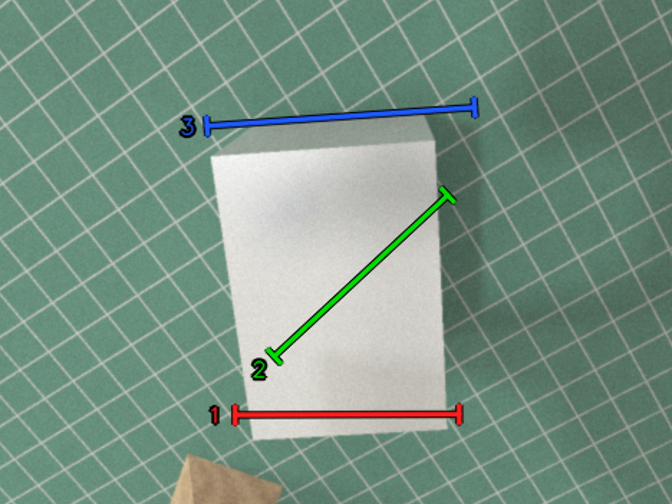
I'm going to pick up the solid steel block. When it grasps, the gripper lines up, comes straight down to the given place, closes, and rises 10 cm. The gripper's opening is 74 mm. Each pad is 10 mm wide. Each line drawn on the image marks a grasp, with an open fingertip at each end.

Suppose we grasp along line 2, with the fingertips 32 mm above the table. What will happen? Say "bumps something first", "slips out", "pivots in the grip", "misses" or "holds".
bumps something first
